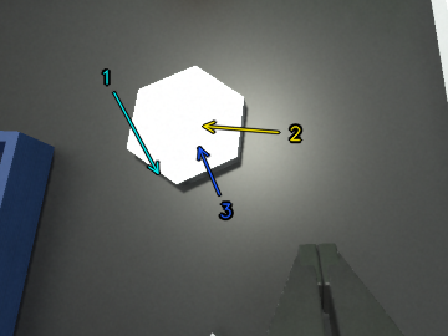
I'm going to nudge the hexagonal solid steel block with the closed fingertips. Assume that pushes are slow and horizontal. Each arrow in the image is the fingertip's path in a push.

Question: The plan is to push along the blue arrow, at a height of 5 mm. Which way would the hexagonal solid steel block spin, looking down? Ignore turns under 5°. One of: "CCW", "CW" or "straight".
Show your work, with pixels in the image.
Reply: The push goes from (219, 194) to (199, 148).
In the image, it goes mostly up.
The center of mass is at (188, 125).
The push's line passes through the center of mass.
Pushing up, through the center of mass, slides it with almost no turn.
Answer: straight
